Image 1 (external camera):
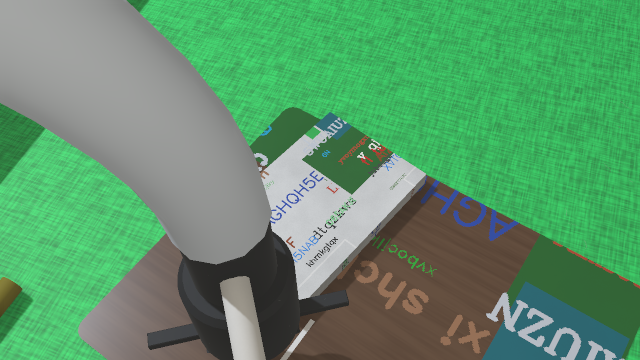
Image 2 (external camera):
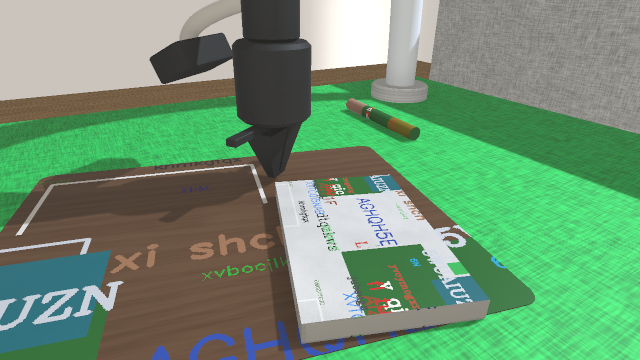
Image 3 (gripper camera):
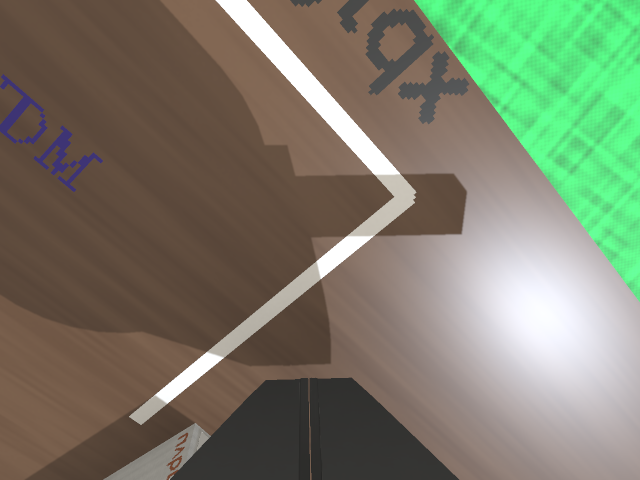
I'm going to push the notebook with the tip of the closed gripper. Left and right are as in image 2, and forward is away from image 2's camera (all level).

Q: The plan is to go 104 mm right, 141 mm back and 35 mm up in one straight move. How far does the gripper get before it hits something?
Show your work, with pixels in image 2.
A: Path of the gripper's tip: (276, 174) to (443, 230)
Height above the table: 6 mm to 41 mm
After 24 mm, a finger hits the notebook at (288, 181).
Answer: About 24 mm
